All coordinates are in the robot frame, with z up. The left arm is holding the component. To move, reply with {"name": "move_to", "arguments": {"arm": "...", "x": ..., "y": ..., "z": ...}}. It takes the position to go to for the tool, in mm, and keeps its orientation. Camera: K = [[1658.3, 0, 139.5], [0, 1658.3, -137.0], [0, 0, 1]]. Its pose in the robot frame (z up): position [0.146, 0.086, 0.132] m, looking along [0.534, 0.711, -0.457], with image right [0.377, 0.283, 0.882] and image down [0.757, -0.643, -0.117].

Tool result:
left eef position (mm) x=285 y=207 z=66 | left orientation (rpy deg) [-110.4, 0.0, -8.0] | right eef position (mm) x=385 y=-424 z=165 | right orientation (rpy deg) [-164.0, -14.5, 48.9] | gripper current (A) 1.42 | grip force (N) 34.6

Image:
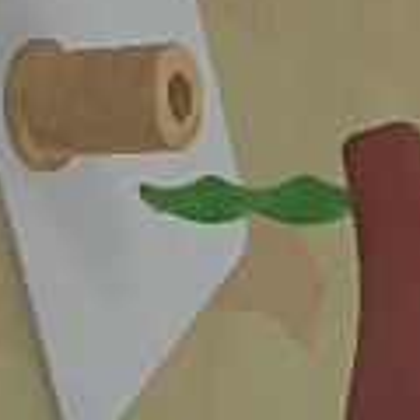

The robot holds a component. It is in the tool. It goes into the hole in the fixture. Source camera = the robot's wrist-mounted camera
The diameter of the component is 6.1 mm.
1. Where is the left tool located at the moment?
x=285 y=207 z=66
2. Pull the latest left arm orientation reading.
[-110.4, 0.0, -8.0]
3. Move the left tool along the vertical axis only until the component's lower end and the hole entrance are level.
{"name": "move_to", "arguments": {"arm": "left", "x": 285, "y": 207, "z": 62}}
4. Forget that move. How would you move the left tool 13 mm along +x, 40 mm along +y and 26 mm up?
{"name": "move_to", "arguments": {"arm": "left", "x": 298, "y": 247, "z": 92}}
